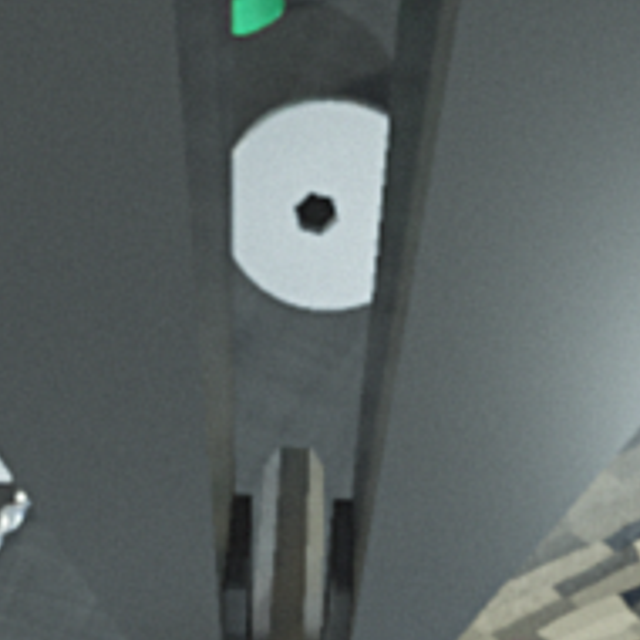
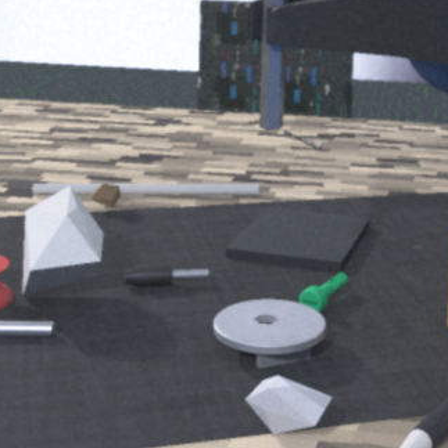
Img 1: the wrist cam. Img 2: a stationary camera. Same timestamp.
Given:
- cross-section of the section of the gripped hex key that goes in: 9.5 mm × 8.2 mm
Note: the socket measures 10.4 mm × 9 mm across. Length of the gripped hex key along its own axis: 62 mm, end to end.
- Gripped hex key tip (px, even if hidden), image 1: (294, 464)
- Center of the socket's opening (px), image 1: (316, 214)
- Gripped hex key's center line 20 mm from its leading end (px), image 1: (290, 556)
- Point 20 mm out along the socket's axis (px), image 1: (314, 266)
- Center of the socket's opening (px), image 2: (266, 319)
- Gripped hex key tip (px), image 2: (271, 128)
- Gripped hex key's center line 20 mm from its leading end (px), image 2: (272, 79)
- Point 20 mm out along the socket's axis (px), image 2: (267, 272)
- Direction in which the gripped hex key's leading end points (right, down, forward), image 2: [-0.04, 0.99, 0.15]
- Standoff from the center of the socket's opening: 80.0 mm
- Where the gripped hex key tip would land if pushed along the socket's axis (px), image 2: (265, 316)
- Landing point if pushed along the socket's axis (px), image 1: (306, 207)
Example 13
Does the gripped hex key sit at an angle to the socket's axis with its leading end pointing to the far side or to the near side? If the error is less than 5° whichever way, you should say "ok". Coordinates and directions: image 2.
ok
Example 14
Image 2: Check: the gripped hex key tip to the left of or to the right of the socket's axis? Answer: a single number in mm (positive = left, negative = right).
0.2
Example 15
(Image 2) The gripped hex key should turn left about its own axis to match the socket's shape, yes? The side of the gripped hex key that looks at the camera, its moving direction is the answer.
Yes
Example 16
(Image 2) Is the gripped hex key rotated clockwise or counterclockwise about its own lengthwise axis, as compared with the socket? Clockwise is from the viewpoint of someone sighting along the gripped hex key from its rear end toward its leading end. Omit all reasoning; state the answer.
Counterclockwise
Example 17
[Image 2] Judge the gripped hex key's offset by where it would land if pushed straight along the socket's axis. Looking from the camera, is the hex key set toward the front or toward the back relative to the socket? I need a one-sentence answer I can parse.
It is set toward the back.
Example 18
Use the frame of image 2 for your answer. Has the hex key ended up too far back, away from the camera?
Yes
